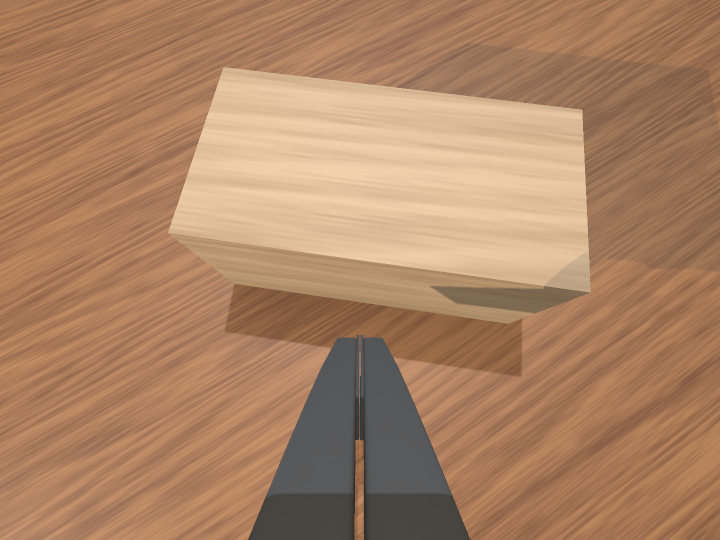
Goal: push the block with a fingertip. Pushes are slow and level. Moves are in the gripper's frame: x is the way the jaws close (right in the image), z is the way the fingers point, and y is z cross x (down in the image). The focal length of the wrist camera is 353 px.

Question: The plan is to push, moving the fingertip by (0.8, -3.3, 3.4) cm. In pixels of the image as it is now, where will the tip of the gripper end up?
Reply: (385, 199)

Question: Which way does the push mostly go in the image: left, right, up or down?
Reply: up

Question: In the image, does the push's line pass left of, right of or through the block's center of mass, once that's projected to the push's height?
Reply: Through it

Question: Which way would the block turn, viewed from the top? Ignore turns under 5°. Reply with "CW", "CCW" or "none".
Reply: none
